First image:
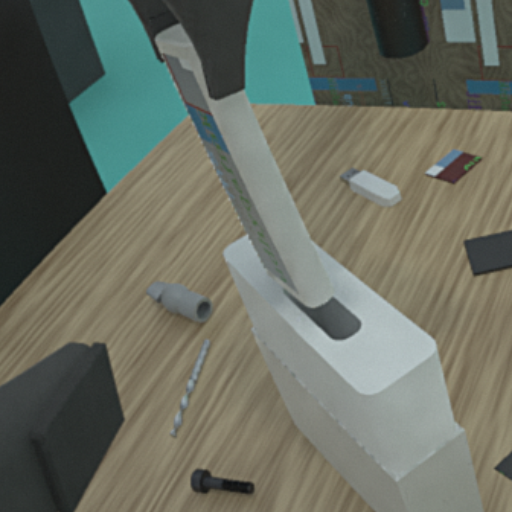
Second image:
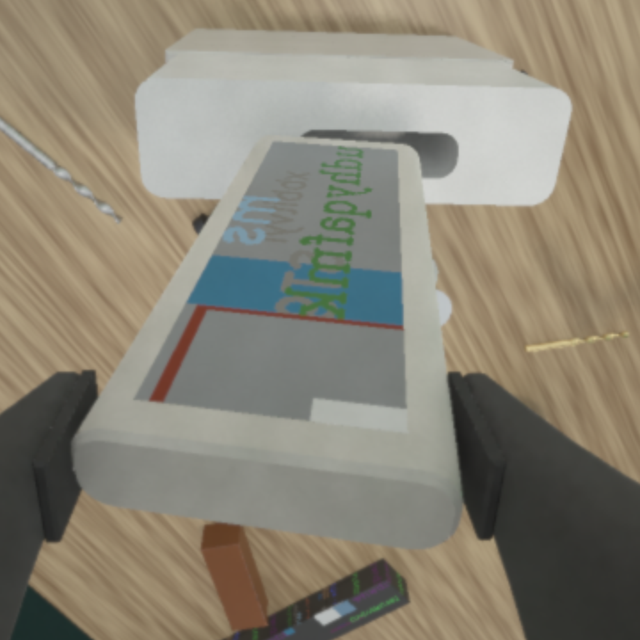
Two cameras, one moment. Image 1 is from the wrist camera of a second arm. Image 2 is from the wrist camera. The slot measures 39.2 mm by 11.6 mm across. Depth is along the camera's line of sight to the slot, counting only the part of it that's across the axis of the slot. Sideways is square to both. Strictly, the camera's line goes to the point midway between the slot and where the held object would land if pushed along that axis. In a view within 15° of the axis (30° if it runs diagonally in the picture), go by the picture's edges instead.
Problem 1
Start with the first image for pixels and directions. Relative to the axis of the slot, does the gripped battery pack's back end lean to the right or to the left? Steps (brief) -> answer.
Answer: Leading end at (300, 282)
50 mm back along its center line: (239, 157)
If it were straight, that would be at (257, 159)
The difference has a component of 17.2 px to the left
At about 3.25 px/mm, that's 17.2 / 3.25 = 5.3 mm
Its back end leans asin(5.3 / 50) = 6° that way, so its leading end points to the right
=> left

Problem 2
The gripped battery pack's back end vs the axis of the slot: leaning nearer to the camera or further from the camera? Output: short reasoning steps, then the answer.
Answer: Leading end at (300, 282)
50 mm back along its center line: (239, 157)
If it were straight, that would be at (257, 159)
The difference has a component of 10.1 px further from the camera
At about 1.57 px/mm, that's 10.1 / 1.57 = 6.4 mm
Its back end leans asin(6.4 / 50) = 7° that way, so its leading end points nearer to the camera
=> further

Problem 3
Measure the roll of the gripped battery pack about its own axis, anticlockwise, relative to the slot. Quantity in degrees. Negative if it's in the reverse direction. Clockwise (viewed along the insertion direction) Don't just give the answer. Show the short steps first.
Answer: Across its leading end, its midline runs from (289, 290) to (311, 275)
Matched to the slot, that would run from (289, 290) to (311, 275)
So it's rolled about 0°
=> 0

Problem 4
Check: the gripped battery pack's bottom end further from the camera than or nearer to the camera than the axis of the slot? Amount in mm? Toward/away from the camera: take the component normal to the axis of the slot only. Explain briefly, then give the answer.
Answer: The first image: leading end at (300, 282), slot at (320, 306)
The second image: leading end at (335, 160), slot at (377, 154)
Let g be the gap along the axis, d the offset away from the first image's camera, and s the offset to the right in the first image
s ≈ -3.8 mm
In the first image it looks 9.6 mm out along the axis: 0.76 g + 0.65 d + 0.01 s = 9.6
In the second image it looks -3.2 mm out along the axis: 0.32 g - 0.71 d - 0.62 s = -3.2
Solving: g = 4.3 mm, d = 9.8 mm
=> 9.8 mm further

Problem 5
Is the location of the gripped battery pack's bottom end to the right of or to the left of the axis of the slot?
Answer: left
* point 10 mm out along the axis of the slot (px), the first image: (312, 284)
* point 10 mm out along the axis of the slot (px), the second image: (383, 167)
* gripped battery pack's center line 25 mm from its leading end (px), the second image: (324, 205)
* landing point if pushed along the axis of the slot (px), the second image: (333, 155)
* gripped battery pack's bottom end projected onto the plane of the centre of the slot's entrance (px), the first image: (303, 292)
